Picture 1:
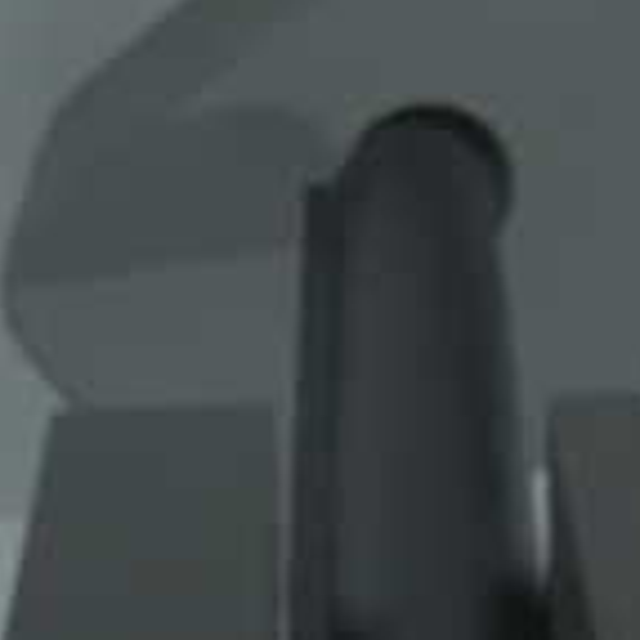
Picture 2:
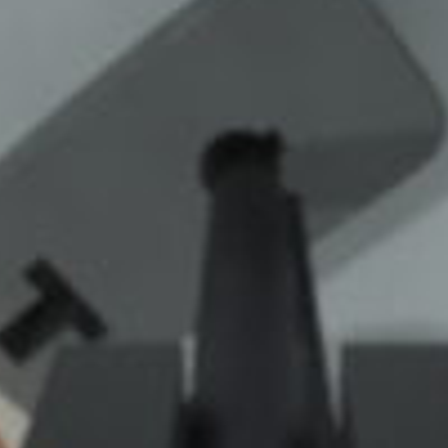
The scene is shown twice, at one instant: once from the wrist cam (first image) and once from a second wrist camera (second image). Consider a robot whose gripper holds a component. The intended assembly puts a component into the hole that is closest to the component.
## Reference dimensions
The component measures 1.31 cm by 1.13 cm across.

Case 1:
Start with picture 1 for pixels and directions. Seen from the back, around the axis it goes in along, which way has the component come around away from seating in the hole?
Clockwise
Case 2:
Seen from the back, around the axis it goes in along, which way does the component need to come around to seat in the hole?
Counterclockwise
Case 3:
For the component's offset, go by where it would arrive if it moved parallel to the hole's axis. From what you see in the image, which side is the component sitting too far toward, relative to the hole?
The left
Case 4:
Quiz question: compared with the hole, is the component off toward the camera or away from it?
Toward it
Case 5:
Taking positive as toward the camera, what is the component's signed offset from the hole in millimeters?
+2.1 mm
